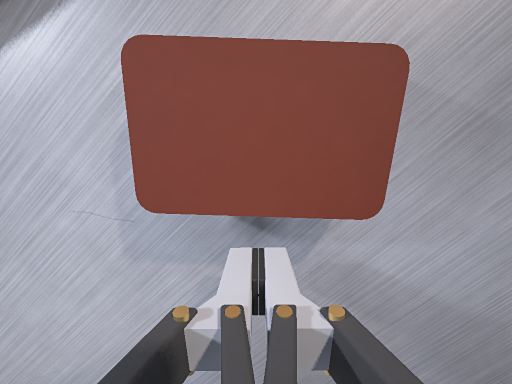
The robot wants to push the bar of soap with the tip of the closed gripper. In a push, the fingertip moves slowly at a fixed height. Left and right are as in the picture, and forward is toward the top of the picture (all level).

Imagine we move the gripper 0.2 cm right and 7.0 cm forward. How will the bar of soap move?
It slides along with almost no turn.

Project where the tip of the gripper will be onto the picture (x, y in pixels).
(263, 94)

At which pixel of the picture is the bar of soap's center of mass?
(262, 133)

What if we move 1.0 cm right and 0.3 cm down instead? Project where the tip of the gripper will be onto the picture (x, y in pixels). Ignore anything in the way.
(281, 260)

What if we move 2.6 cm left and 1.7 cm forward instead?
(197, 228)

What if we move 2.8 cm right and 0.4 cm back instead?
(321, 271)

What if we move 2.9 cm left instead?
(193, 264)
